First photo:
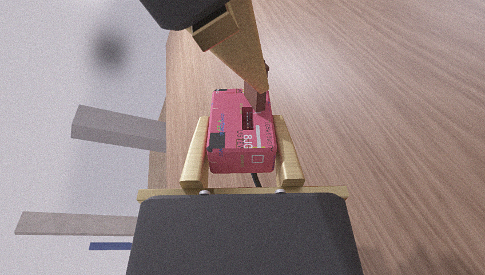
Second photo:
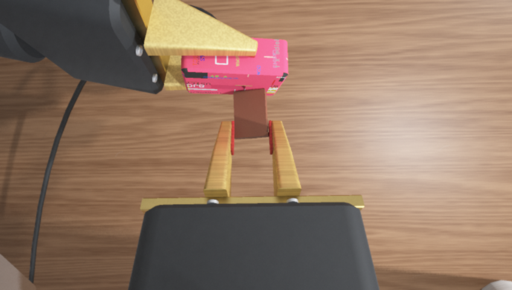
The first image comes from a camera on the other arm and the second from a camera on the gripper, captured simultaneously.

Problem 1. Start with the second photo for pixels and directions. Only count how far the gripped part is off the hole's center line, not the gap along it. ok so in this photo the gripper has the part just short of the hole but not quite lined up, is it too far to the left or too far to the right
too far to the right
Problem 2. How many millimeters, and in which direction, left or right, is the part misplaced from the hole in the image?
12.0 mm, right
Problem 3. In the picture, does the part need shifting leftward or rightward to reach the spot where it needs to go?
It needs shifting leftward.
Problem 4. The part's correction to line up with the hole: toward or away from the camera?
Toward
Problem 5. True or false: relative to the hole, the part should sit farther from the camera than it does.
False
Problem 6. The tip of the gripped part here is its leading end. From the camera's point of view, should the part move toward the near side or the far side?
Toward the near side.
